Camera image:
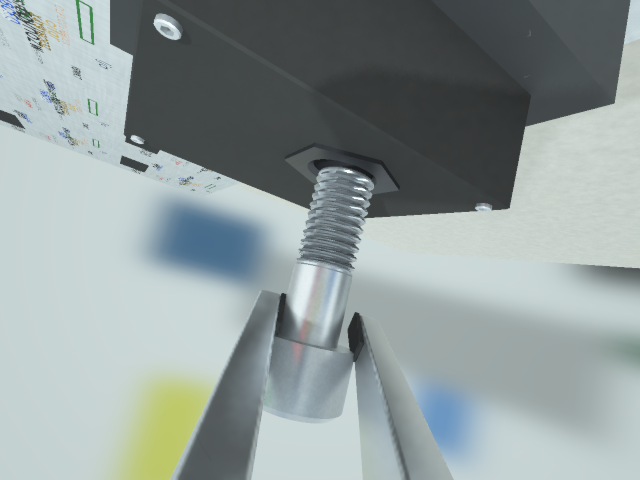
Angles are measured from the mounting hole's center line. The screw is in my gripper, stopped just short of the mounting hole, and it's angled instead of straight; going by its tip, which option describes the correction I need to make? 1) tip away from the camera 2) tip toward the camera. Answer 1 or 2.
2

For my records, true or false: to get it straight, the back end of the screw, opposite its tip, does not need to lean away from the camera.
False

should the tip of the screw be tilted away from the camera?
no

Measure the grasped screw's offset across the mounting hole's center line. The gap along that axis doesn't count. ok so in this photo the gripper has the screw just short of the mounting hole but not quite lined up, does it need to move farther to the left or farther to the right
farther to the left

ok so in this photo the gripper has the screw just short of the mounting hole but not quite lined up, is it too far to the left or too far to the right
too far to the right

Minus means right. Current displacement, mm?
-1.8 mm
